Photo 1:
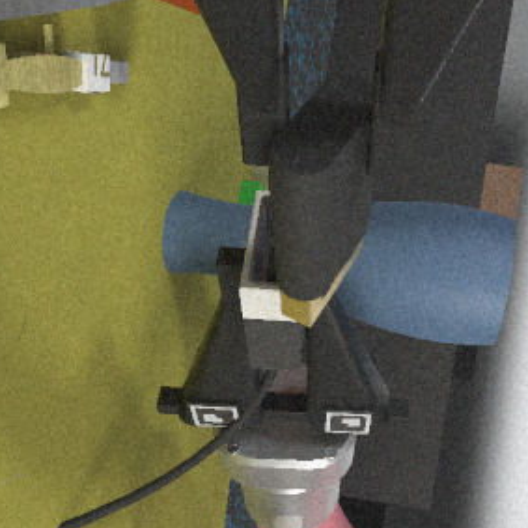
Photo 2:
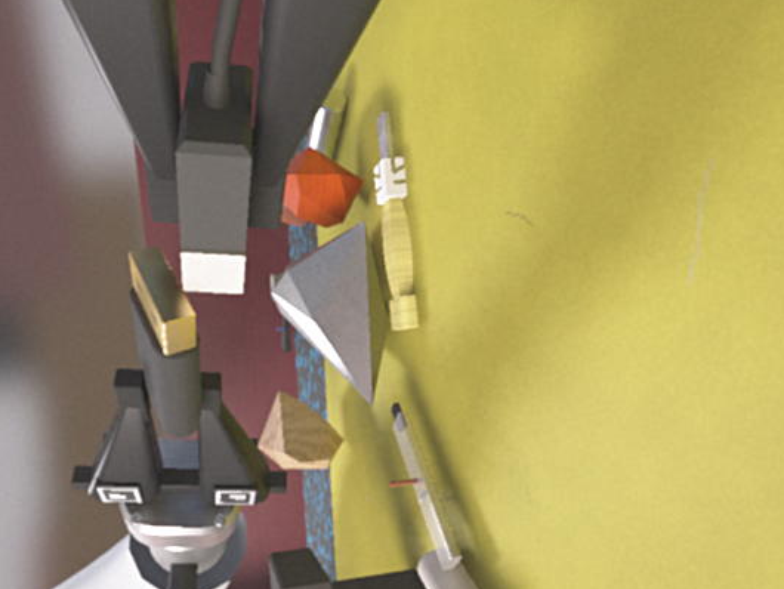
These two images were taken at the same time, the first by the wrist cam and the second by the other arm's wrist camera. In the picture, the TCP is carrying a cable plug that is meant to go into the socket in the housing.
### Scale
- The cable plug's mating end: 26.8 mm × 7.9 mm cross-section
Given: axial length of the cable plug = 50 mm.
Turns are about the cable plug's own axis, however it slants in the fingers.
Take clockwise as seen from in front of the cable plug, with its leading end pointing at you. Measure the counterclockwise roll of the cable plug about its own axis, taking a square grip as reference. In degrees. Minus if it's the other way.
25
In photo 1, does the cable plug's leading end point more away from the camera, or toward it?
away
